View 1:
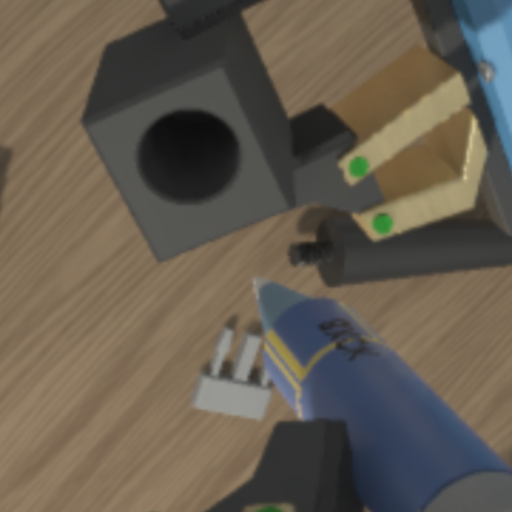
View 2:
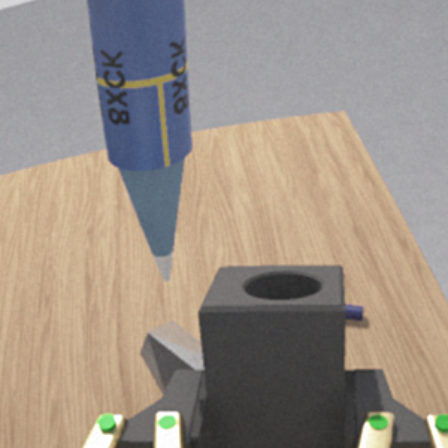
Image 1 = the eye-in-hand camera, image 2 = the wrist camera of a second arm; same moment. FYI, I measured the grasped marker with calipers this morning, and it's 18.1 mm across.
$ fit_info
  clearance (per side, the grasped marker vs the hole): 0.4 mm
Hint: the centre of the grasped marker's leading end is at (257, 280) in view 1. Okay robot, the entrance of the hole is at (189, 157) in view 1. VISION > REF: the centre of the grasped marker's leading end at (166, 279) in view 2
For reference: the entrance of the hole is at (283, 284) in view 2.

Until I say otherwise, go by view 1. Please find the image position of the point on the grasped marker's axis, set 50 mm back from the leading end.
(344, 382)
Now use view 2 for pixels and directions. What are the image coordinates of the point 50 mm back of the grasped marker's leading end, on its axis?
(143, 86)
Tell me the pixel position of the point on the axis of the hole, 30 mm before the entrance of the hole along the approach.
(279, 162)
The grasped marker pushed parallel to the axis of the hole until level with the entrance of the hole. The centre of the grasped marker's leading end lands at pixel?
(167, 289)
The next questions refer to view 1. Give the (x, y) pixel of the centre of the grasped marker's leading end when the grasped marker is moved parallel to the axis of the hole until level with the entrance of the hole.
(257, 273)
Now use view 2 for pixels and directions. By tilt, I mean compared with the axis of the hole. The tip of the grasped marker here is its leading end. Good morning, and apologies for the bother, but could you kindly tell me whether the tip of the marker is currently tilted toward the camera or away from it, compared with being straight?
Away
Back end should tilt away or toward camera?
away
